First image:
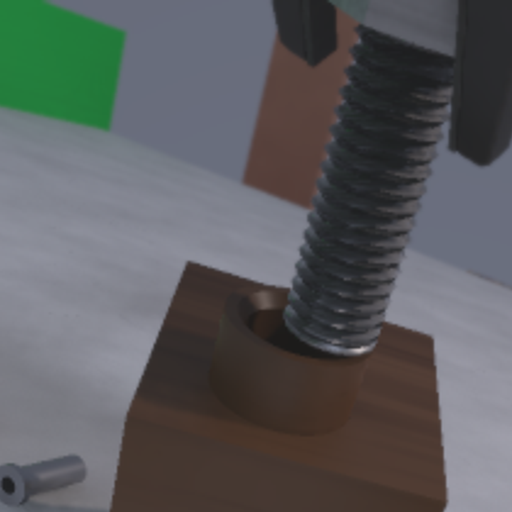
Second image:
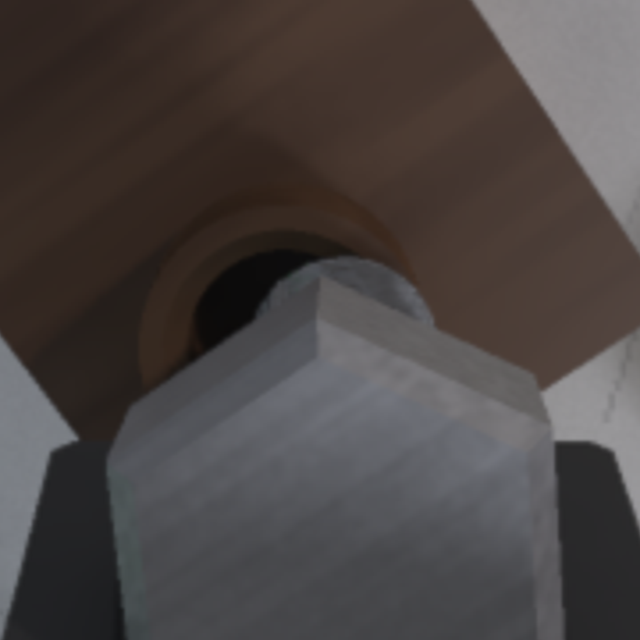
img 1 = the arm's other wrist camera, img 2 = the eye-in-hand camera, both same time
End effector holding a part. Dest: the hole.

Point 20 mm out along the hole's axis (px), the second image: (281, 409)
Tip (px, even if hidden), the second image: (345, 346)
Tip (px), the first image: (329, 331)
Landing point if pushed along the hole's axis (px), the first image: (327, 339)
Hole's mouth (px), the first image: (300, 324)
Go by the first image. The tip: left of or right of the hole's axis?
Right
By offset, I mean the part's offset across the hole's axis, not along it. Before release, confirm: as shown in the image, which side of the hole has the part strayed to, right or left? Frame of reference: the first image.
Right
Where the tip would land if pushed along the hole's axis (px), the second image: (345, 343)
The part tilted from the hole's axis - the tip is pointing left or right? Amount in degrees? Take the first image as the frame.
1 degree right
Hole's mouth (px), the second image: (283, 350)
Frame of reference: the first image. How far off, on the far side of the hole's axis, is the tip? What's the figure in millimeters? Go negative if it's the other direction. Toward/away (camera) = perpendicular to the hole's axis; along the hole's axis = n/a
-2.1
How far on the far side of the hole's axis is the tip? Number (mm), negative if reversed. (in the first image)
-2.1
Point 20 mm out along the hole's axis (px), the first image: (334, 205)
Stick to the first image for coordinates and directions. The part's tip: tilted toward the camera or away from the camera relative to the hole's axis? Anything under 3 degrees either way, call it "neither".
neither
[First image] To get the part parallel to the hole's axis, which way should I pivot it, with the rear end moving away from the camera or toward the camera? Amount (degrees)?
1 degree toward
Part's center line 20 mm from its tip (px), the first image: (364, 210)
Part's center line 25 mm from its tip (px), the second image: (342, 421)
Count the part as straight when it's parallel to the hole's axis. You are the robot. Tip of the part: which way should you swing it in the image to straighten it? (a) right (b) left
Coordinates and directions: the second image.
b
